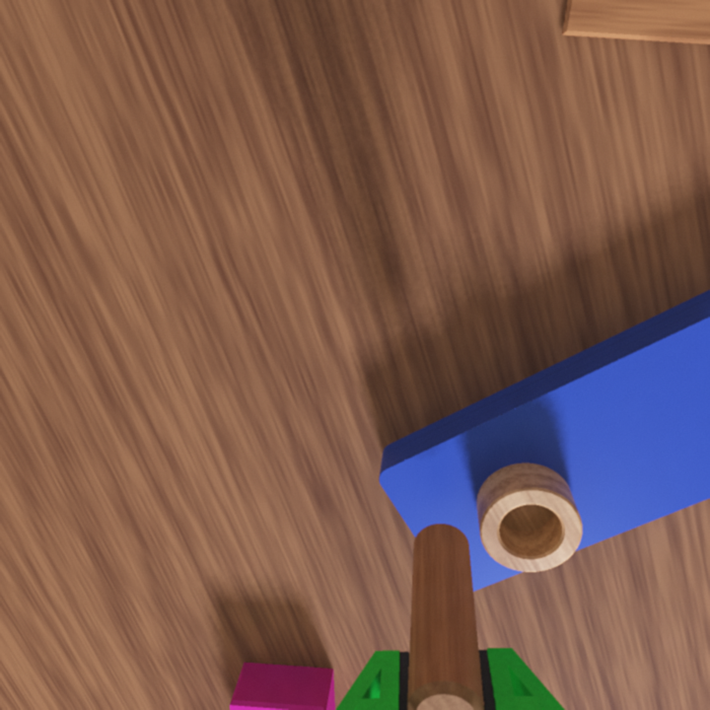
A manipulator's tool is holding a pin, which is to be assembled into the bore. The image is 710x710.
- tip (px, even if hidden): (441, 543)
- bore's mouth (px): (530, 532)
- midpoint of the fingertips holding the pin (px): (443, 661)
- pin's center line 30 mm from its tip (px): (444, 659)
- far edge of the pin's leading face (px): (444, 560)
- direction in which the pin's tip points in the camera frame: [0.11, -0.35, 0.93]
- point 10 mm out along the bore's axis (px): (538, 564)
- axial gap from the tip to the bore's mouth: 1.2 mm
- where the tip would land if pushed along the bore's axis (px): (441, 539)

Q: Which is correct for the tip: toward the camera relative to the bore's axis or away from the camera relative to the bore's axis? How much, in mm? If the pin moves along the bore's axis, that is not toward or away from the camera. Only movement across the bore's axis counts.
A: 0.0 mm
